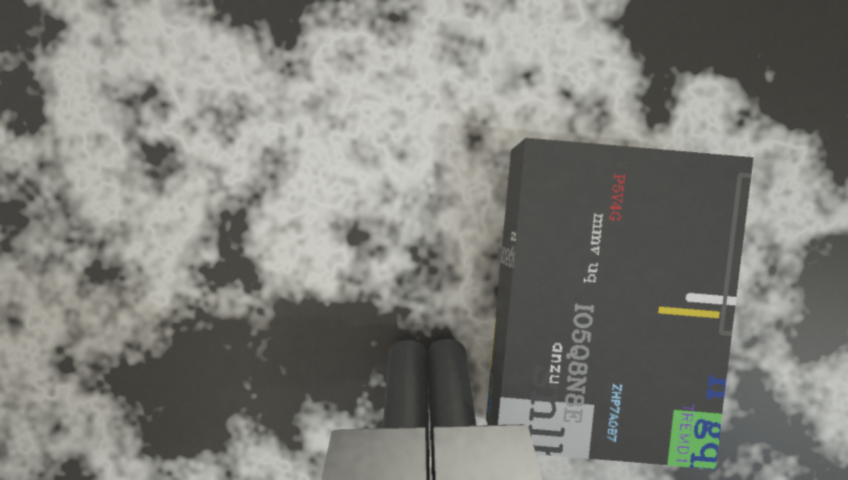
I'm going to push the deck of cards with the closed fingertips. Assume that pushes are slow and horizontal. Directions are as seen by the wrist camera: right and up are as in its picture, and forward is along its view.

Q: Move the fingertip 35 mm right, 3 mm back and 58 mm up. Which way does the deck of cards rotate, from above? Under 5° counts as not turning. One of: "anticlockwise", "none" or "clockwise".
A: clockwise
